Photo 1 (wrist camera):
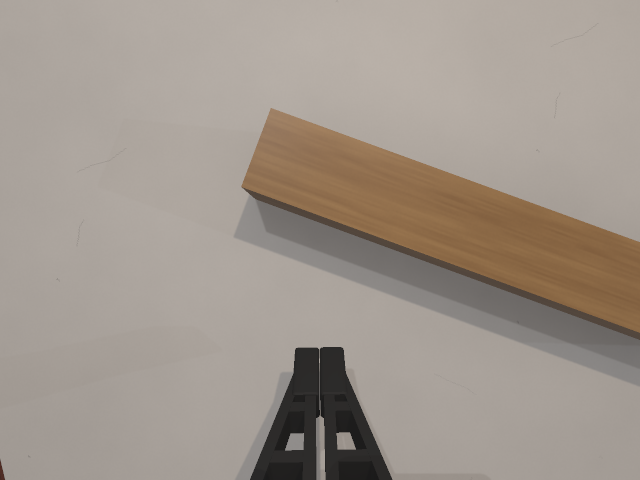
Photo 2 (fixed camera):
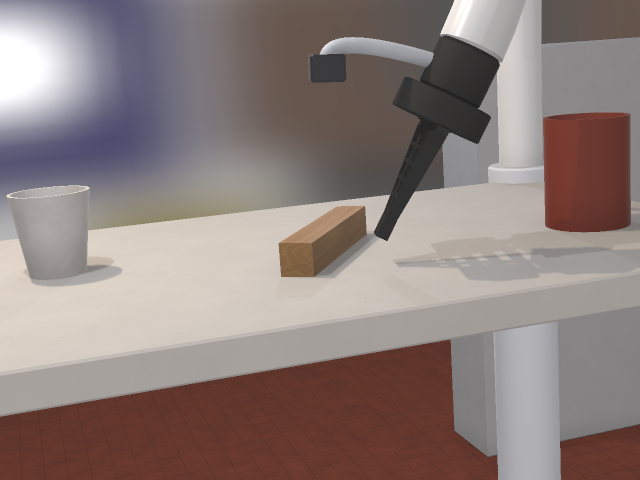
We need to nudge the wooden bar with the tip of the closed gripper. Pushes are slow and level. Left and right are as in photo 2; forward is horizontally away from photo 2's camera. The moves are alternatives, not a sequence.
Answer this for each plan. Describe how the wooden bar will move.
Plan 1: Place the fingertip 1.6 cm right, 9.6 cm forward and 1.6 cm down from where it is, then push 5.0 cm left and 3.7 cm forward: It slides, and turns counterclockwise by about 15° (seen from above).
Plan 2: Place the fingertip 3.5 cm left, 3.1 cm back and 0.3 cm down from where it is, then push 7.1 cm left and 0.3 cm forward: It slides, and turns clockwise by about 20° (seen from above).
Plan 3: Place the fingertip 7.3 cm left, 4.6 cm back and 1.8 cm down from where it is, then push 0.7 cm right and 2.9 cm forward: It slides along with almost no turn.
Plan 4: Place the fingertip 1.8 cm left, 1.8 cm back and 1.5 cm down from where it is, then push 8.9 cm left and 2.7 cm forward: It slides, and turns clockwise by about 30° (seen from above).
